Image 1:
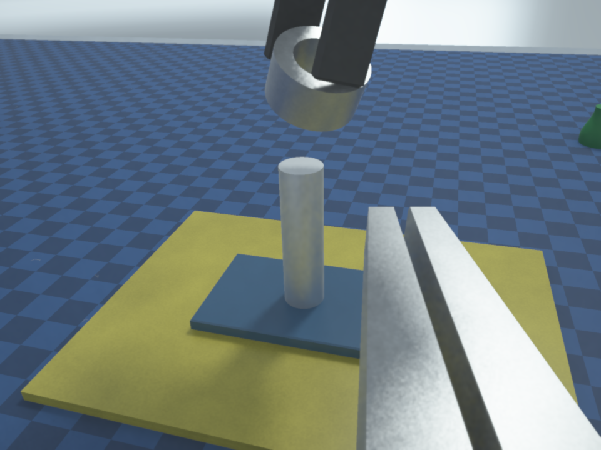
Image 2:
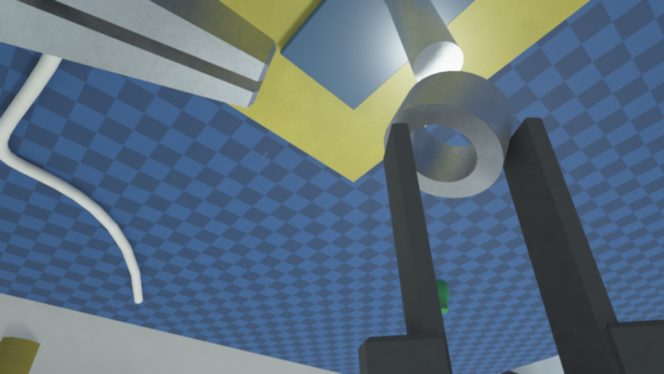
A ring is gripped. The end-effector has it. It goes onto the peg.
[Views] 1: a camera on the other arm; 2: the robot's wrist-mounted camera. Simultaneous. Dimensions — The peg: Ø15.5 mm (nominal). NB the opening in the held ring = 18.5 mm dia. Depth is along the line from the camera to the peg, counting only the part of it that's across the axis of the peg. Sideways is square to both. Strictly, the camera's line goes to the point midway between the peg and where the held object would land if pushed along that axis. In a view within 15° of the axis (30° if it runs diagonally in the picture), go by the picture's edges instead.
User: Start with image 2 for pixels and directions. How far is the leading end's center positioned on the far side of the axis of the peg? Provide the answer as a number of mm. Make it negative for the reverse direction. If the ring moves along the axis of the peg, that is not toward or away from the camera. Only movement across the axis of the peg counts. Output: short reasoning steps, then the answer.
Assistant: Image 2: leading end at (454, 119), peg at (438, 65)
Image 1: leading end at (310, 98), peg at (300, 165)
Let g be the gap along the axis, d the offset away from image 2's camera, and s the offset to the right in image 2
s ≈ -2.3 mm
In image 2 it looks 15.3 mm out along the axis: 0.56 g + 0.83 d + 0.01 s = 15.3
In image 1 it looks 21.5 mm out along the axis: 0.92 g + 0.33 d + 0.2 s = 21.5
Solving: g = 22.8 mm, d = 3.1 mm
Answer: 3.1

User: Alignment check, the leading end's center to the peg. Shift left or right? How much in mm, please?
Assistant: 2.3 mm right

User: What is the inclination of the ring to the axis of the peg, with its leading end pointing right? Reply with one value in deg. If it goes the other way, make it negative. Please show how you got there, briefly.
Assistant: Leading end at (454, 119)
10 mm back along its center line: (445, 141)
If it were straight, that would be at (465, 142)
The difference has a component of 17.3 px left
At about 4.04 px/mm, that's 17.3 / 4.04 = 4.3 mm
Its rear end leans asin(4.3 / 10) = 25° that way, so its leading end points right
Answer: 25
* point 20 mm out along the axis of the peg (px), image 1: (299, 108)
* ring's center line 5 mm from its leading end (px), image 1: (314, 86)
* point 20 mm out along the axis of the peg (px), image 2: (456, 102)
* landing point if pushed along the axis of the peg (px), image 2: (434, 76)
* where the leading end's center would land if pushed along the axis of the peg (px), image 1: (311, 163)

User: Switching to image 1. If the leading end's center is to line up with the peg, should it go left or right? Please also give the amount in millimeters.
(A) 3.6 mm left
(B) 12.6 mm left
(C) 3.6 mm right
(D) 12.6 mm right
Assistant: A

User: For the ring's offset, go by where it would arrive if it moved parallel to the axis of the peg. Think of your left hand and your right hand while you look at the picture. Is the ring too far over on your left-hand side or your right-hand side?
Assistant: It's too far over on the right-hand side.

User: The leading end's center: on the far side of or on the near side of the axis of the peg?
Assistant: far side
